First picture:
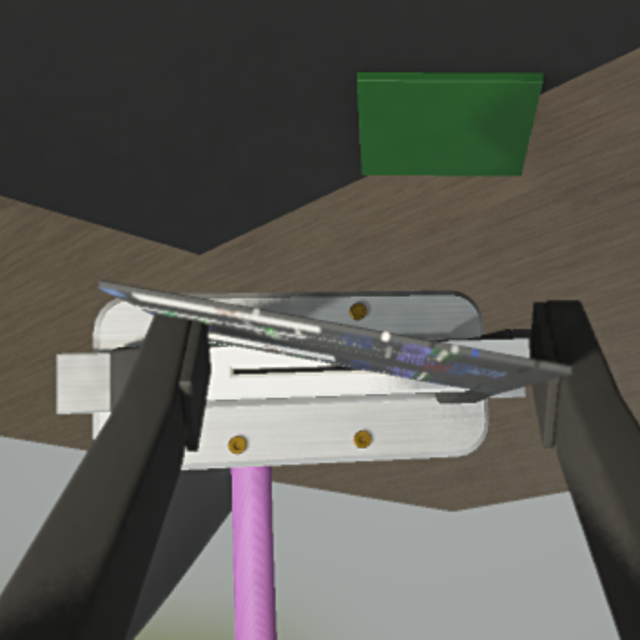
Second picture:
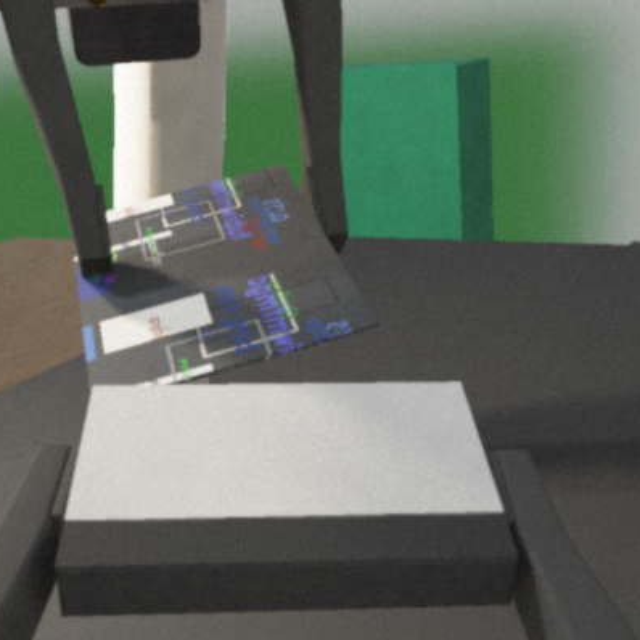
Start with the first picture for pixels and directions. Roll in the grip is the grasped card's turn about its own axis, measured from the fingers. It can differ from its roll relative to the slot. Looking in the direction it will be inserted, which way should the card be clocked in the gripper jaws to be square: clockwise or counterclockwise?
Counterclockwise
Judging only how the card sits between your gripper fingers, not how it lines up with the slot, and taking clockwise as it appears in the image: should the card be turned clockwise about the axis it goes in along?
No
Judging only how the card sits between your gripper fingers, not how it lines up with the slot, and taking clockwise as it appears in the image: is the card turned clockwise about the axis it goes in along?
Yes
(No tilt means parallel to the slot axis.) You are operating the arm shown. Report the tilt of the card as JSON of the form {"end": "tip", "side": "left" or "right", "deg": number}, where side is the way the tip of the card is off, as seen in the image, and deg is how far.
{"end": "tip", "side": "right", "deg": 10}
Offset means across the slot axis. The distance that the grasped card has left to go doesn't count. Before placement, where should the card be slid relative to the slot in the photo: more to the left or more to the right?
It should be slid more to the right.
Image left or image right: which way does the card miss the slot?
Image left
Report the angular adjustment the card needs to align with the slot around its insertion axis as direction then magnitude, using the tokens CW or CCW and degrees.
CCW 13
